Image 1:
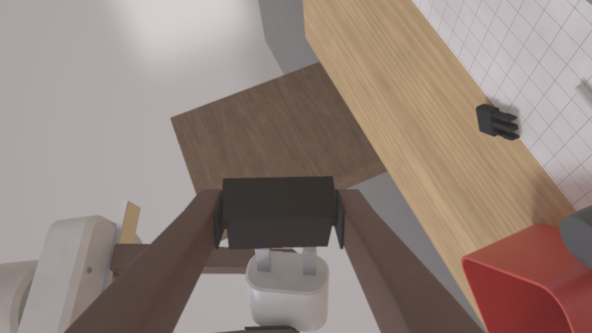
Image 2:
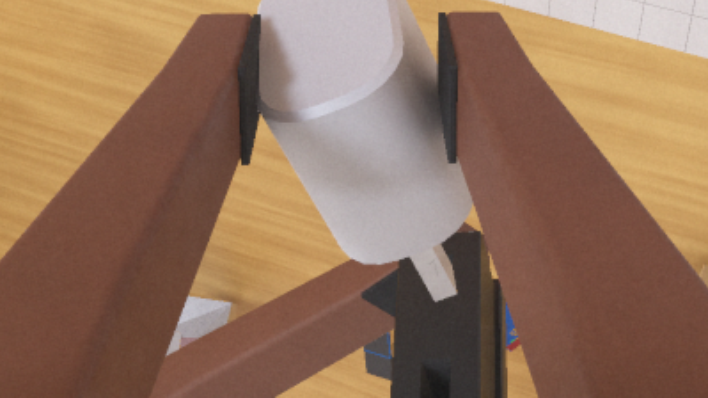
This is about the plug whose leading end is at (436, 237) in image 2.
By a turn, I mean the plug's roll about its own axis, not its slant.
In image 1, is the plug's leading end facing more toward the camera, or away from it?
Toward
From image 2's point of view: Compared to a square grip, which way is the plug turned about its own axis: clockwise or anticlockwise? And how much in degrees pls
Anticlockwise, 4°
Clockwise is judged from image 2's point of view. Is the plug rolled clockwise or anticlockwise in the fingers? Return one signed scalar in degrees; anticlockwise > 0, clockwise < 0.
4
